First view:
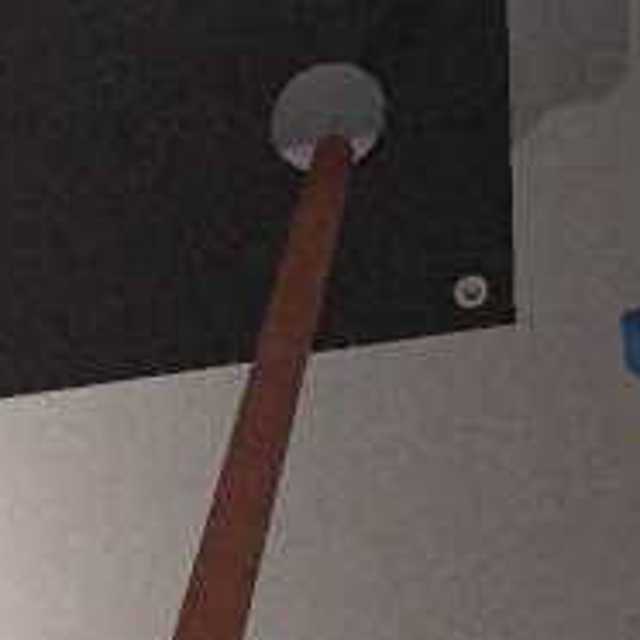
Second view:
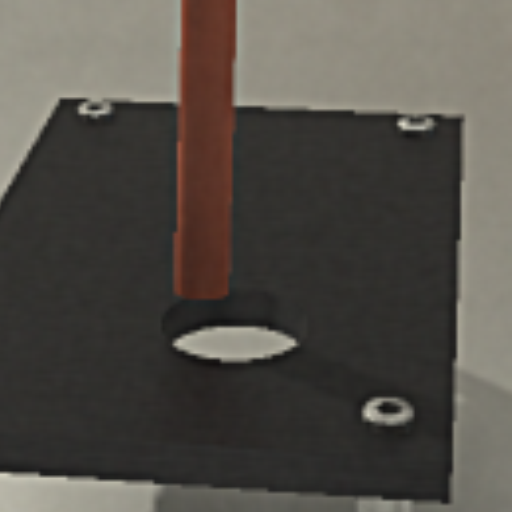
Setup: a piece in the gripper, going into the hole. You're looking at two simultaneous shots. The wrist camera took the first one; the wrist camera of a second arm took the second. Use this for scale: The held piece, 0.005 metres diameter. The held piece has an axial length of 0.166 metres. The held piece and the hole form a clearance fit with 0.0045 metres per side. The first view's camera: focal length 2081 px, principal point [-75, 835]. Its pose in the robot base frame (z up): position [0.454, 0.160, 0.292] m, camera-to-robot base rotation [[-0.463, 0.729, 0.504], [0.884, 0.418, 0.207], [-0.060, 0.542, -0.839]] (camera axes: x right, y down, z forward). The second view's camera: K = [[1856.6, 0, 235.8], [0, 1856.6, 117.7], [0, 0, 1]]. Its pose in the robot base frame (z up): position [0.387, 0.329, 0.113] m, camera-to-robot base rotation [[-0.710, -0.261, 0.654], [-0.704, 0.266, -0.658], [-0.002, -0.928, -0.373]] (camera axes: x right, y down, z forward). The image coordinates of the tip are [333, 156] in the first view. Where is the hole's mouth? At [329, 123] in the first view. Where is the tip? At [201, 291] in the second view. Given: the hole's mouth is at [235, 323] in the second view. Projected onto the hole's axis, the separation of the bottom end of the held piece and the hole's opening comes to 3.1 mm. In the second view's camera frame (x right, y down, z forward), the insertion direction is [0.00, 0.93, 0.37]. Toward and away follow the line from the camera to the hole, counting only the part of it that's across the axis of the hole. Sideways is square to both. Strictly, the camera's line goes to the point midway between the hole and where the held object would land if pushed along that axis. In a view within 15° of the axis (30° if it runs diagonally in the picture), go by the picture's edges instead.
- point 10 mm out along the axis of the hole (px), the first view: [338, 145]
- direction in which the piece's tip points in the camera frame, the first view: [0.23, -0.55, 0.80]
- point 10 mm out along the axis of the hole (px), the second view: [235, 226]
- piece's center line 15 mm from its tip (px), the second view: [205, 134]
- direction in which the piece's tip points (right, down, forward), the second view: [-0.03, 0.98, 0.21]
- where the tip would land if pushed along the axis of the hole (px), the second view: [202, 320]
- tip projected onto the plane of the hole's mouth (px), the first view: [331, 149]
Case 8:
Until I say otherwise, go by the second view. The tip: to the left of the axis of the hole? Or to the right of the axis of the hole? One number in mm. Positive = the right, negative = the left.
-3.1
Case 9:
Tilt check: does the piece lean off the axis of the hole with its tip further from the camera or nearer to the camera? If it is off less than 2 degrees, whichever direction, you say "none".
nearer
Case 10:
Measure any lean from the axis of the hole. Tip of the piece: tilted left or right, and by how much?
Left by 1.8°
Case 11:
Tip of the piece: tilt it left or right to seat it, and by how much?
Right by 1.8°
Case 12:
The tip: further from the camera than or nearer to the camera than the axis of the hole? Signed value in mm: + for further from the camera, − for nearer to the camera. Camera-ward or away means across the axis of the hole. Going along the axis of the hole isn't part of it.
+0.5
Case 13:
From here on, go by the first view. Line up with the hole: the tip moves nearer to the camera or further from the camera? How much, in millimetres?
3.0 mm nearer
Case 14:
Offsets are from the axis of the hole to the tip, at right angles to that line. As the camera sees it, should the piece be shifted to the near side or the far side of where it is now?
the near side
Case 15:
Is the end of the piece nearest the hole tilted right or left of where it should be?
right
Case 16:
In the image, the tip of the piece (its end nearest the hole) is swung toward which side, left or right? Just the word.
right
